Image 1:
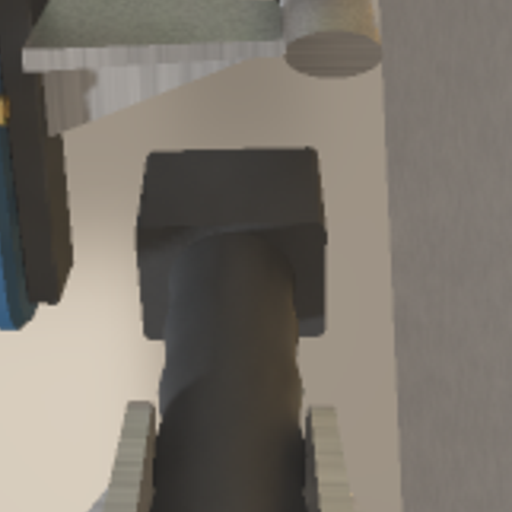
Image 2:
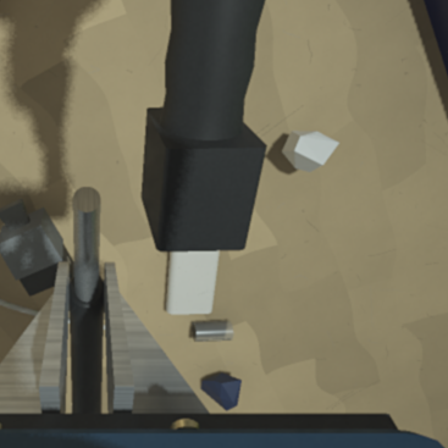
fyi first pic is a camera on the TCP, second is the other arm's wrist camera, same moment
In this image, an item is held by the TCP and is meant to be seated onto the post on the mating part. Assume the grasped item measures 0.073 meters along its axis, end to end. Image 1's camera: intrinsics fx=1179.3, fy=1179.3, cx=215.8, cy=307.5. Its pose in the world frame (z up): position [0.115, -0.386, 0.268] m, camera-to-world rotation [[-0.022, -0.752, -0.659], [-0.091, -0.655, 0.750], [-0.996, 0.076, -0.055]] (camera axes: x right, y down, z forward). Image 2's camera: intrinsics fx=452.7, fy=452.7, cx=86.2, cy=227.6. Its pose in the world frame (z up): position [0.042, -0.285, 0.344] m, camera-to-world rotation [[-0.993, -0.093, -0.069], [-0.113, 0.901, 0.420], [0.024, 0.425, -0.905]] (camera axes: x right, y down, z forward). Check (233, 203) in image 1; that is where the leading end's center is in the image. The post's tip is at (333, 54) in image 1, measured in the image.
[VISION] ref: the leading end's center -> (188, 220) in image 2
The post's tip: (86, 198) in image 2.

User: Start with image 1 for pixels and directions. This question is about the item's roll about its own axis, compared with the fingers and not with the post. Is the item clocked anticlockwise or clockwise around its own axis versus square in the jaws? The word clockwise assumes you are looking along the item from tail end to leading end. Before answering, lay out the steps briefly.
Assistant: Across its leading end, its midline runs from (150, 205) to (317, 201)
Square in the fingers, that would run from (149, 201) to (317, 204)
So it's rolled about 3° anticlockwise
=> Anticlockwise

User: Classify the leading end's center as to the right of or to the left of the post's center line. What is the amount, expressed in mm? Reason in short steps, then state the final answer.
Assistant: Leading end at (233, 203), post at (333, 54)
Gap along the axis ≈ 1.7 mm
Pushed straight on, it lands at (233, 197)
Its miss has a component of 106.5 px to the left
Scale that way ≈ 7.1 px/mm
Offset = 106.5 / 7.1 = 15.0 mm
=> Left, 15.0 mm

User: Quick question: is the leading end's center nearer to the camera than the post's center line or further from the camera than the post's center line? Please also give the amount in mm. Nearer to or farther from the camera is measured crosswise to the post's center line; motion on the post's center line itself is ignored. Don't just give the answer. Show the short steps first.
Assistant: Image 1: leading end at (233, 203), post at (333, 54)
Image 2: leading end at (188, 220), post at (86, 198)
Let g be the gap along the axis, d the offset away from image 1's camera, and s the offset to the right in image 1
s ≈ -15.0 mm
In image 1 it looks 18.4 mm out along the axis: 0.39 g + 0.92 d + 0.11 s = 18.4
In image 2 it looks -4.8 mm out along the axis: 0.88 g + 0.03 d + 0.47 s = -4.8
Solving: g = 1.8 mm, d = 21.0 mm
=> Further, 21.0 mm
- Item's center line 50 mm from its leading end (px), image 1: (229, 425)
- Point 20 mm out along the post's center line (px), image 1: (342, 119)
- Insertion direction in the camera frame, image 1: [0.02, -0.57, 0.82]
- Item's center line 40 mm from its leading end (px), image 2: (214, 20)
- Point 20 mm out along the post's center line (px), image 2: (86, 119)
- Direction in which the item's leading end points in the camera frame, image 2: [0.00, 0.85, 0.52]
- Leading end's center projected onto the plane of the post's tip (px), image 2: (187, 227)
